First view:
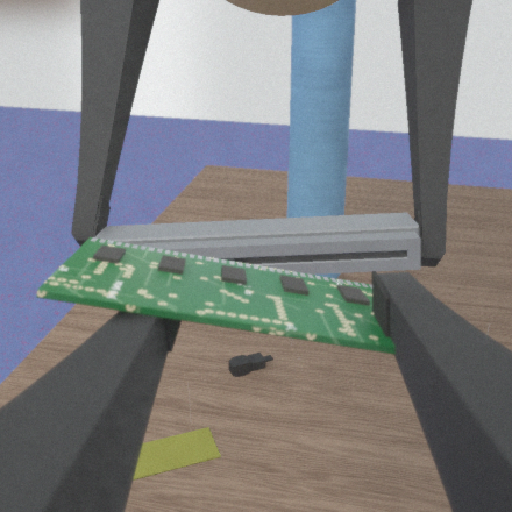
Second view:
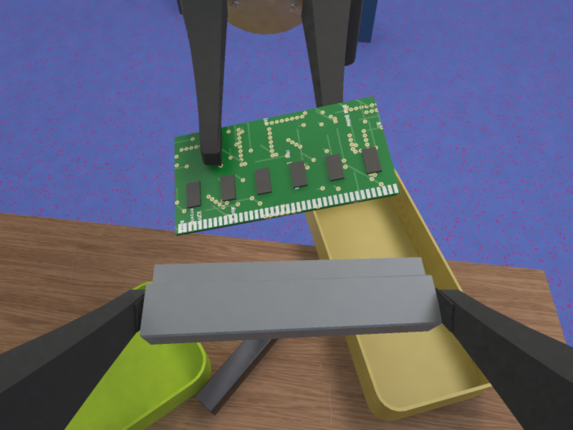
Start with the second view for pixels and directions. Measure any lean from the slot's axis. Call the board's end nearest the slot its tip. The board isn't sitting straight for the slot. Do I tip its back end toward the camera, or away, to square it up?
Away
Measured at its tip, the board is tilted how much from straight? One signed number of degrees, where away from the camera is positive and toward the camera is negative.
+5°
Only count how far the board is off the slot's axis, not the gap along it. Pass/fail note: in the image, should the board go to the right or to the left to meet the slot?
To the right
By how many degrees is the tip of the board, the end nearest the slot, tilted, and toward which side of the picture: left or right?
4° to the right
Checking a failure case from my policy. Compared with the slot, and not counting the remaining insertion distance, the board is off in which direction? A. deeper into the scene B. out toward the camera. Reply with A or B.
B
